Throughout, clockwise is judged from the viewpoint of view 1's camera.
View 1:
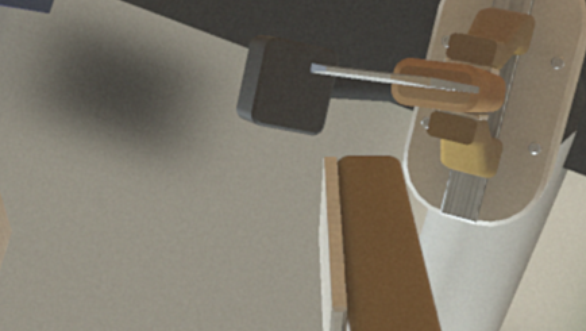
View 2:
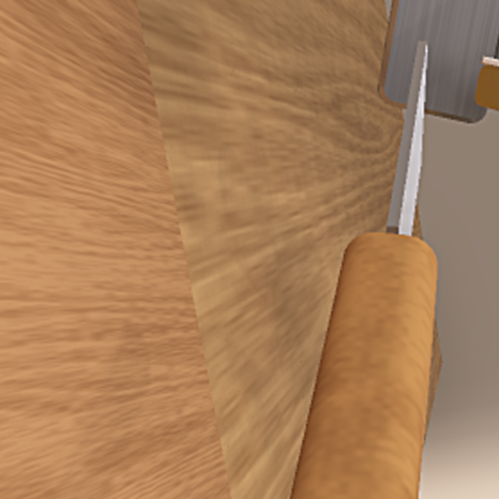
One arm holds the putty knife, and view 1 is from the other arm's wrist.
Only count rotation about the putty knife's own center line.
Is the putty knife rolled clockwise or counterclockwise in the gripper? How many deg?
Counterclockwise, 6°
